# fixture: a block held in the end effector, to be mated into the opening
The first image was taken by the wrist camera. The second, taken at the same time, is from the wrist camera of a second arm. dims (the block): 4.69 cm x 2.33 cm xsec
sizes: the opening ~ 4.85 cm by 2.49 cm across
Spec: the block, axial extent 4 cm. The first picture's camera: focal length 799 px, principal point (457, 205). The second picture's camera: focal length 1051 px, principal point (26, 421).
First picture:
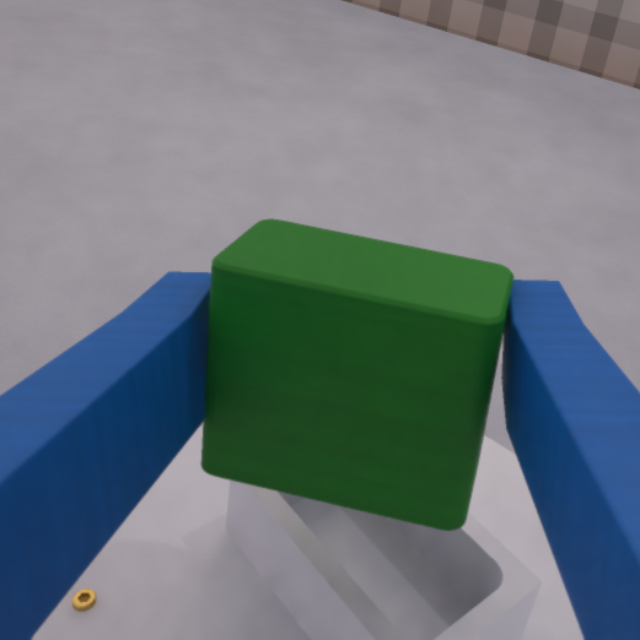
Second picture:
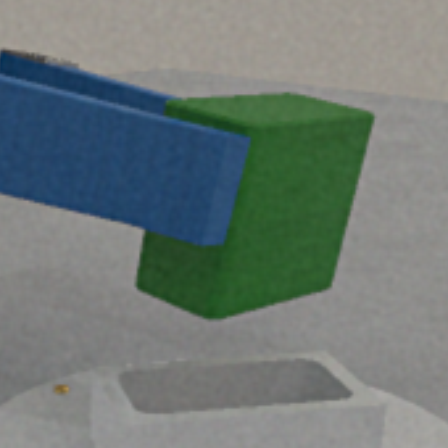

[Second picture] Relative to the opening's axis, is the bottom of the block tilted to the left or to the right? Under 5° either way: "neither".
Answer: Left
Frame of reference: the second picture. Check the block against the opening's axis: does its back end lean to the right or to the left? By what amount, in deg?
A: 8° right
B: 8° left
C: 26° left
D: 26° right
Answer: A
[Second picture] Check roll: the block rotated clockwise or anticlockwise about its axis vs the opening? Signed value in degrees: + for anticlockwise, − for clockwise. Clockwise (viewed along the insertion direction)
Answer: 35
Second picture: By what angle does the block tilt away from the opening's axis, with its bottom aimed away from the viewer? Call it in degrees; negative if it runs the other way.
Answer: 1
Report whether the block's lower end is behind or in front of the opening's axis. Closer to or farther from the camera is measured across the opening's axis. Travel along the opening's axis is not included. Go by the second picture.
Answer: Behind
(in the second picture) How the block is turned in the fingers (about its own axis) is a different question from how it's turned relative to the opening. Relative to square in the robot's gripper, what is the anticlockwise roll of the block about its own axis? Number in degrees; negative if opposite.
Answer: -9
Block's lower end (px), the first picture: (345, 463)
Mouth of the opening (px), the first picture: (381, 522)
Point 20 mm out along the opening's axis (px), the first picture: (398, 448)
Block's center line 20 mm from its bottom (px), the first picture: (357, 367)
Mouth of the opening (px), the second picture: (231, 384)
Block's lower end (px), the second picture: (235, 288)
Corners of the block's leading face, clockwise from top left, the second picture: (131, 287), (255, 259), (332, 288), (211, 322)
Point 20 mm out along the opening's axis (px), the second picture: (237, 298)
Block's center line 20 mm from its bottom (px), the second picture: (254, 200)
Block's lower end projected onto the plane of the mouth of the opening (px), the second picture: (230, 367)
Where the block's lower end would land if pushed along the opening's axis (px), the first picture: (332, 536)
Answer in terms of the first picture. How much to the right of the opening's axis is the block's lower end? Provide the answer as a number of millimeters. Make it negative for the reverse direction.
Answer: -9.0
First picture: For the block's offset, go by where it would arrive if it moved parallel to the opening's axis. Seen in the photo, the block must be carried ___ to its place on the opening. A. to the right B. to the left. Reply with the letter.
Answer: A
